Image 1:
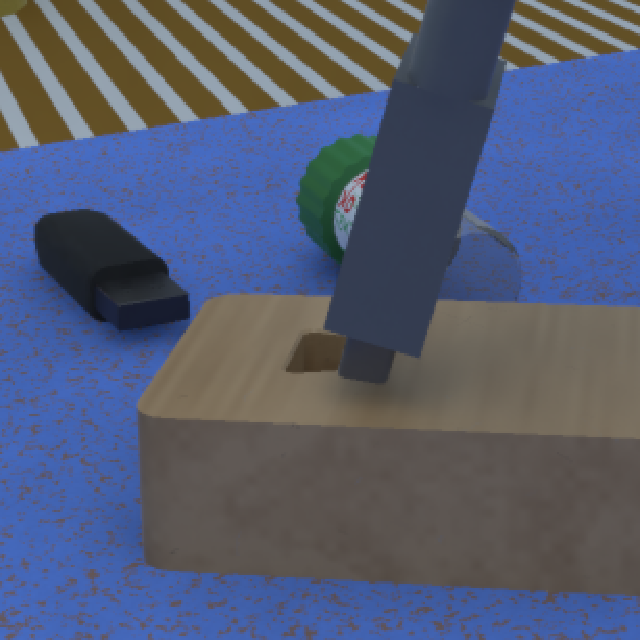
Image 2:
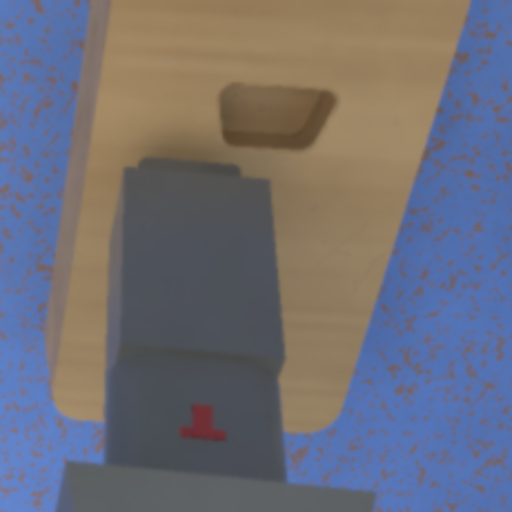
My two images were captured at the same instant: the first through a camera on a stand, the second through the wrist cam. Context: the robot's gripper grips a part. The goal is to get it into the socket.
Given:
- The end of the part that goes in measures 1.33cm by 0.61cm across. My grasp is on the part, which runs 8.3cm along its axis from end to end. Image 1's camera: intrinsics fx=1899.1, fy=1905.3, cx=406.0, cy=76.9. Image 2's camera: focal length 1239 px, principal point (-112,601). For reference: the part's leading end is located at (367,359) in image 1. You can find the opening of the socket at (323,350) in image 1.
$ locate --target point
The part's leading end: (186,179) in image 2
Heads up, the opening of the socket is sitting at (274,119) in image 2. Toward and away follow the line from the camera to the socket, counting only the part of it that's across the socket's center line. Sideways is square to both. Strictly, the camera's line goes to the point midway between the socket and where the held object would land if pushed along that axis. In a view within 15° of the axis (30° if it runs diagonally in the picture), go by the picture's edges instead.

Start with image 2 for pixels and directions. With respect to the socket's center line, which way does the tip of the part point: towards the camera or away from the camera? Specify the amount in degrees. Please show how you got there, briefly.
Tip at (186,179)
50 mm back along its center line: (193,462)
If it were straight, that would be at (265,357)
The difference has a component of 68.2 px away from the camera
At about 8.1 px/mm, that's 68.2 / 8.1 = 8.4 mm
Its back end leans asin(8.4 / 50) = 10° that way, so its tip points towards the camera
Answer: Towards, 10°
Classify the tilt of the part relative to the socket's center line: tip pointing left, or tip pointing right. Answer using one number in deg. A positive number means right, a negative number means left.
14
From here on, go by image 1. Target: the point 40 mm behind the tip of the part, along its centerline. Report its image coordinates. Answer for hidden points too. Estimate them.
(455,59)
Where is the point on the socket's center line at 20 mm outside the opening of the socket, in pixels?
(320,200)
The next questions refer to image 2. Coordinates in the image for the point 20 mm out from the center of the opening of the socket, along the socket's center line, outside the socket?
(310,173)
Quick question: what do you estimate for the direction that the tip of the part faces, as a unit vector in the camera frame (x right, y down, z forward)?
[0.12, -0.81, 0.57]
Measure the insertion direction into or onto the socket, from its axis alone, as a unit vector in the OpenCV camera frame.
[0.03, -0.62, 0.78]
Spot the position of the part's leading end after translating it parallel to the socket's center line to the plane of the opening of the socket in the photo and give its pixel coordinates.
(182,170)
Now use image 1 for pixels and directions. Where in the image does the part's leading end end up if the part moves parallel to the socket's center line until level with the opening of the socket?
(368,384)
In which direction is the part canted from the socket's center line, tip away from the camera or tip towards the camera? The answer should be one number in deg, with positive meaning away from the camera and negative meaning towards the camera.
8
